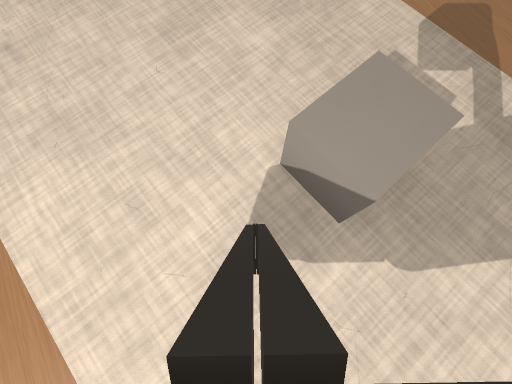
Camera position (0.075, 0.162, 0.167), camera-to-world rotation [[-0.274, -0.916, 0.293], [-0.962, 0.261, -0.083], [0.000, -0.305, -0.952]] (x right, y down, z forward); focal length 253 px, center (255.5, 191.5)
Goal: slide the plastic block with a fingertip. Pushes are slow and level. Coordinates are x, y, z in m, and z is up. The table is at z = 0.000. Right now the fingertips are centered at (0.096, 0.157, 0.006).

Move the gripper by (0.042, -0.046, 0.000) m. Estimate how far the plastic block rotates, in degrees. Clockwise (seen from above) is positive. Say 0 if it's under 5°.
17
